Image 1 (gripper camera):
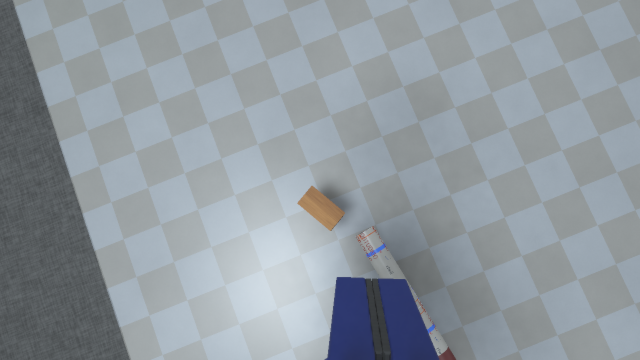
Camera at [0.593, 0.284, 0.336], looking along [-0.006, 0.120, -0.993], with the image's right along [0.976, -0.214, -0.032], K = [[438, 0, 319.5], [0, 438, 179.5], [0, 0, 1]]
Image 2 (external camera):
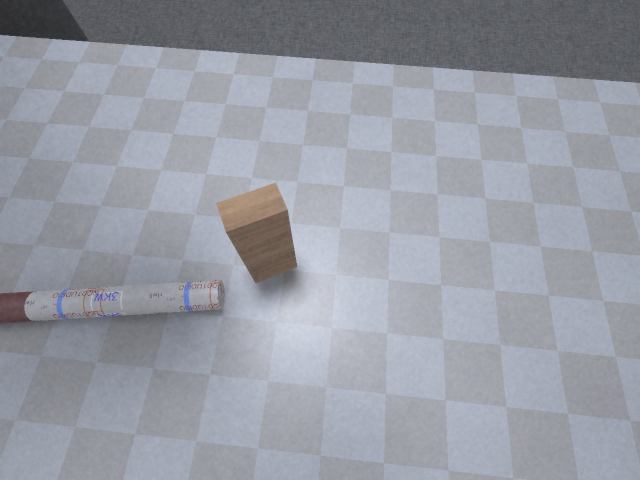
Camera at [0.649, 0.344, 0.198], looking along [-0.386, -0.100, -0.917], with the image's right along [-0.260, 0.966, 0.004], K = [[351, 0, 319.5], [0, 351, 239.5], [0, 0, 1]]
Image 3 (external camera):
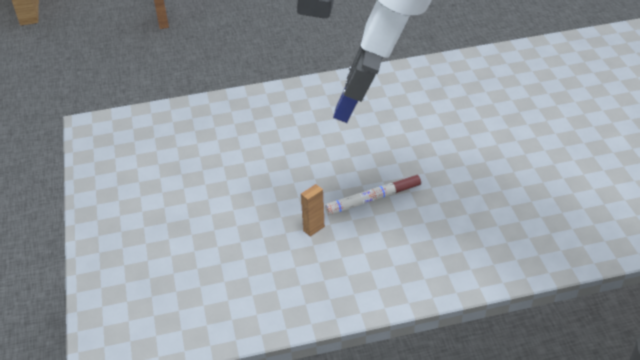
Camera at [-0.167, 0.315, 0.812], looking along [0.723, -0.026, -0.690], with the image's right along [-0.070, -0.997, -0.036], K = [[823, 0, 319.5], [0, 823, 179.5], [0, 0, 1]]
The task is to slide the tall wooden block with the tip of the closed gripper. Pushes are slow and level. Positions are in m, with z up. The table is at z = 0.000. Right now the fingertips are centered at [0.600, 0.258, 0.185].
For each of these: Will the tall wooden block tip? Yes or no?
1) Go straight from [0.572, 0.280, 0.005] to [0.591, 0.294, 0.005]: No
